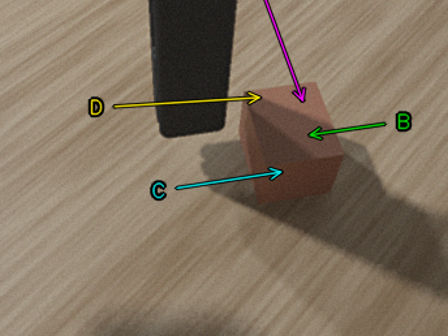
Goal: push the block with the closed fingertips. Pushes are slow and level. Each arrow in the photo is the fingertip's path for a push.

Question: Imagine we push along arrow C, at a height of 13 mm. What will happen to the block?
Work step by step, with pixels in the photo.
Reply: The push goes from (176, 188) to (280, 172).
In the photo, it goes mostly right.
The center of mass is at (287, 142). Projected to the push's height, it's at (288, 137).
The push's line passes below the center of mass.
Pushing right, below the center of mass, turns it counterclockwise.
Answer: It slides, and turns counterclockwise by about 30° (seen from above).
